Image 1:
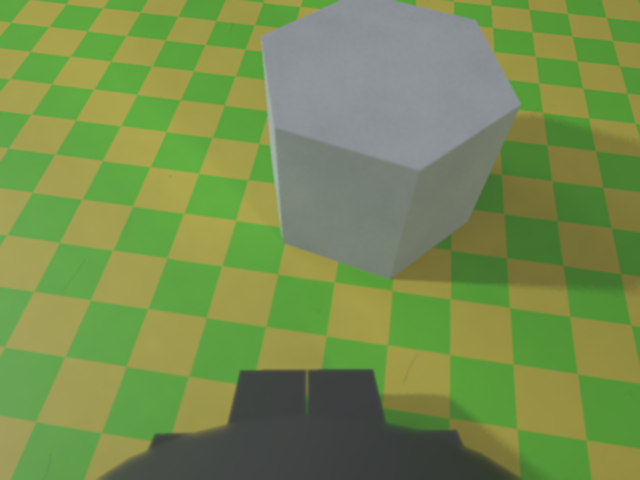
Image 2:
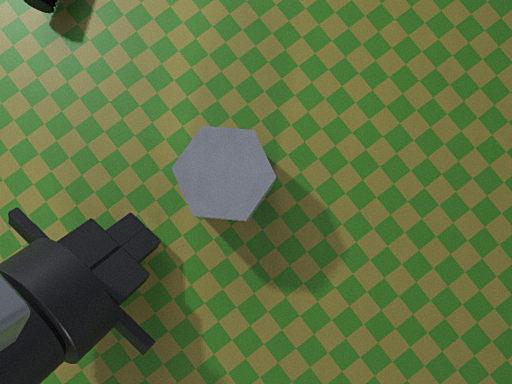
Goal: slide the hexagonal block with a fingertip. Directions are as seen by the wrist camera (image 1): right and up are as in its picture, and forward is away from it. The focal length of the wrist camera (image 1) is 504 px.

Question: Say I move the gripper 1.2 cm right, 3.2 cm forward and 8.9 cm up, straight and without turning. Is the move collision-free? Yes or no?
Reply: No

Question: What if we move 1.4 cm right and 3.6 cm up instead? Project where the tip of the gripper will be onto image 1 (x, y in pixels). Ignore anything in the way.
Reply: (374, 216)

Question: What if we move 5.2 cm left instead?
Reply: (63, 384)
